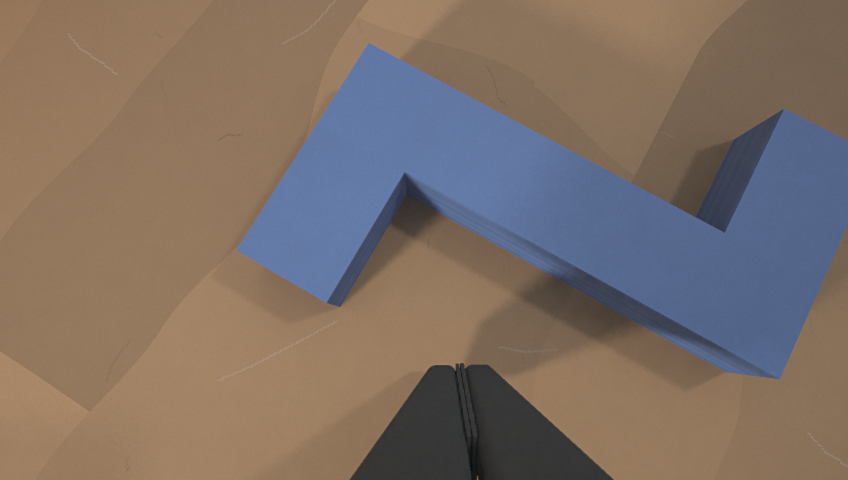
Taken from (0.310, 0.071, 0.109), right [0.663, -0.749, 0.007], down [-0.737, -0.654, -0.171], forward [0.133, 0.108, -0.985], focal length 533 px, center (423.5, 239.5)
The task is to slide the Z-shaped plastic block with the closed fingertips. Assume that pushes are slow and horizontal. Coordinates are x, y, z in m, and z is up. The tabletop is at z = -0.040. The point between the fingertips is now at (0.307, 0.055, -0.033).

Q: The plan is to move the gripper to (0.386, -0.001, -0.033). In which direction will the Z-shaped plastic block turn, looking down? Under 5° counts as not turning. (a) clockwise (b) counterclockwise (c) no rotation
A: b

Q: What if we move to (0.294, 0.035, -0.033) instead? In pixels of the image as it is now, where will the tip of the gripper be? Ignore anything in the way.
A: (488, 475)
